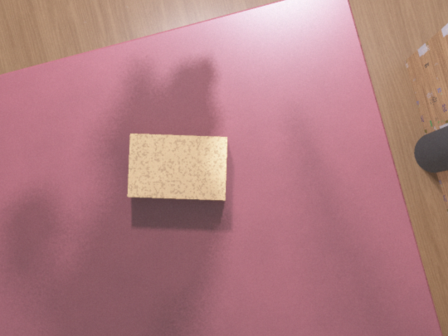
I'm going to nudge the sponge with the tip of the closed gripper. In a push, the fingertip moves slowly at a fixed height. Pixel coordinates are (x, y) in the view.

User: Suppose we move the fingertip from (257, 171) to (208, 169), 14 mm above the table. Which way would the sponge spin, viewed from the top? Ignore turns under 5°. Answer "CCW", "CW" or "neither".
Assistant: neither

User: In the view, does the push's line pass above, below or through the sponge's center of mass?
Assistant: Through it

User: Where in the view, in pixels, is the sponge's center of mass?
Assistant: (178, 167)

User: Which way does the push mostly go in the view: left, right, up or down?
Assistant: left
